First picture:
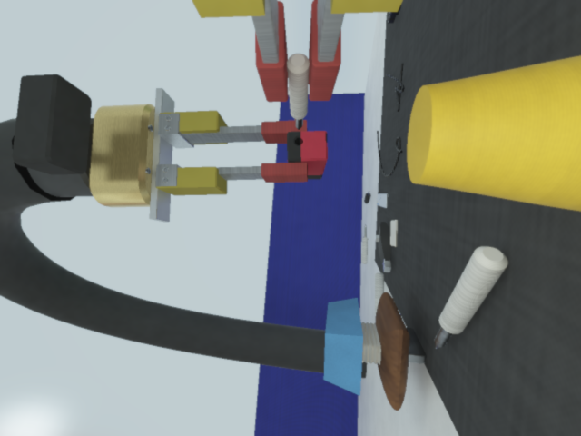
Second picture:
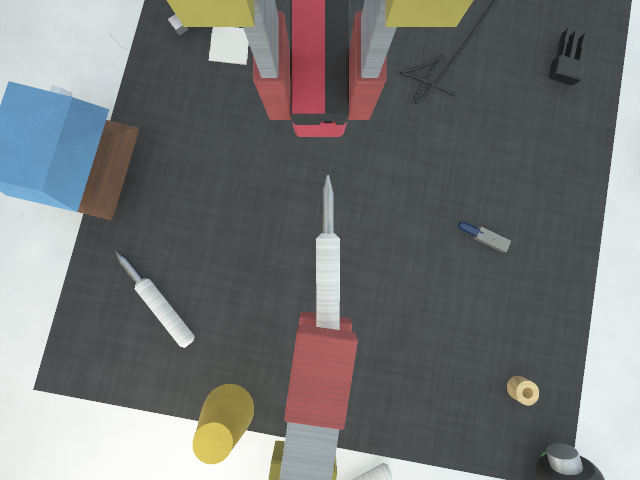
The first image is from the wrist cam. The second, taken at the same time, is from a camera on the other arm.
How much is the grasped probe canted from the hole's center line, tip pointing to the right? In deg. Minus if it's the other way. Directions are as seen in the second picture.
0
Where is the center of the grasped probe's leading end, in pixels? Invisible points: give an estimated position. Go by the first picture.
(299,129)
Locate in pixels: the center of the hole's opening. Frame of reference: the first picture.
(299,140)
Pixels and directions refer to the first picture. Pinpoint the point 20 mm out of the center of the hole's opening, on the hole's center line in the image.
(299,130)
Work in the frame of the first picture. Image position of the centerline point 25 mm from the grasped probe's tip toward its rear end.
(298,112)
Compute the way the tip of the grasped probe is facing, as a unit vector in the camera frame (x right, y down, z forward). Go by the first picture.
[0.04, 0.12, 0.99]
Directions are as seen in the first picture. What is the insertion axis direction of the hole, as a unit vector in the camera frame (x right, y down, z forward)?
[0.03, 0.12, 0.99]
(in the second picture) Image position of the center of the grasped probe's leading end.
(327,175)
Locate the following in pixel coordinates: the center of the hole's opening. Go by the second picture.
(328,124)
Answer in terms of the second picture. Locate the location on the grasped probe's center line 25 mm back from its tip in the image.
(327,235)
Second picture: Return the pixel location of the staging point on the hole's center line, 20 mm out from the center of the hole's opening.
(327,172)
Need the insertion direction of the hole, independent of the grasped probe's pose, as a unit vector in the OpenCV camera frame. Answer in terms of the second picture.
[0.00, -1.00, -0.04]
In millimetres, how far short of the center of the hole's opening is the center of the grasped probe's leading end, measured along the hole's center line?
20.9 mm
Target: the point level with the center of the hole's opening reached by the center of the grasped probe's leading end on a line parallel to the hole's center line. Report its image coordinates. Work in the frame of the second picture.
(328,124)
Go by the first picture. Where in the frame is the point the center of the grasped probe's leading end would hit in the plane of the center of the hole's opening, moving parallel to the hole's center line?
(299,140)
